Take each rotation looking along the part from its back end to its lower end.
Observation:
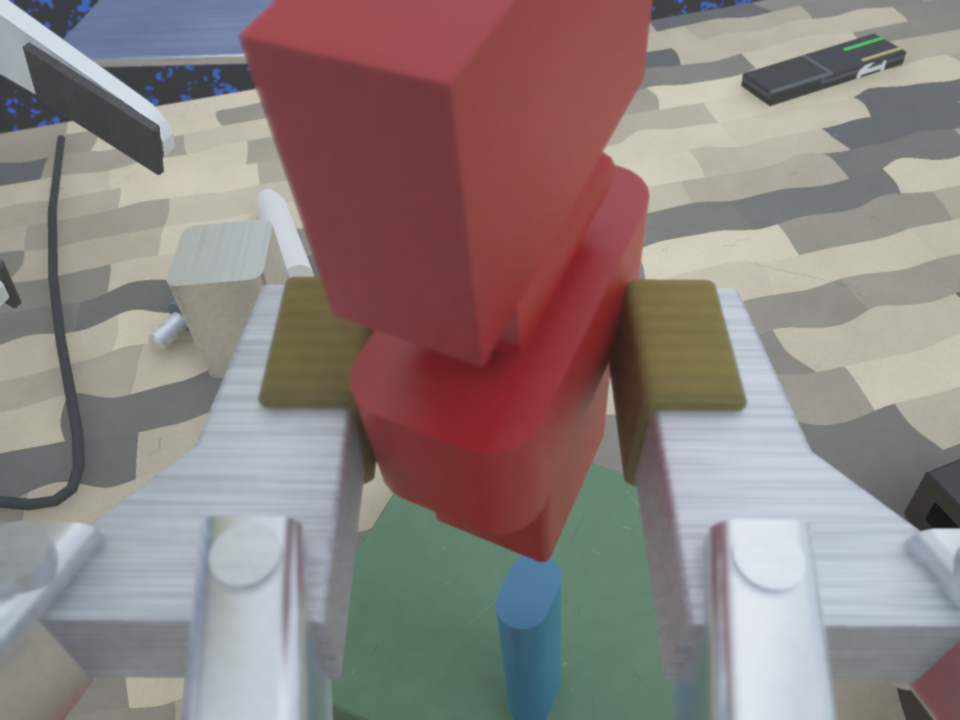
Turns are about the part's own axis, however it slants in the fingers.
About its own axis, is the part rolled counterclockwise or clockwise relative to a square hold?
clockwise

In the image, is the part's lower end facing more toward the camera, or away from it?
away
